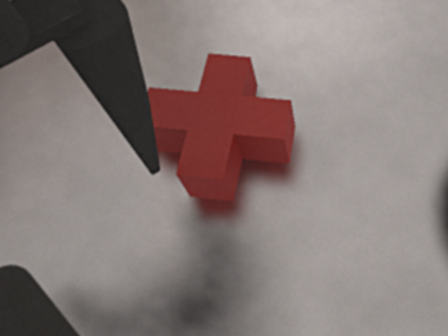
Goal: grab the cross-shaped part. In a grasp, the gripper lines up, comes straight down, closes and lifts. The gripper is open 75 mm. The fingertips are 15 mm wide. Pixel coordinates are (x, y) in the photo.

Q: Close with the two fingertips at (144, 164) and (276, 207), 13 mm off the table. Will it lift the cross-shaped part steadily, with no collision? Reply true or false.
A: true
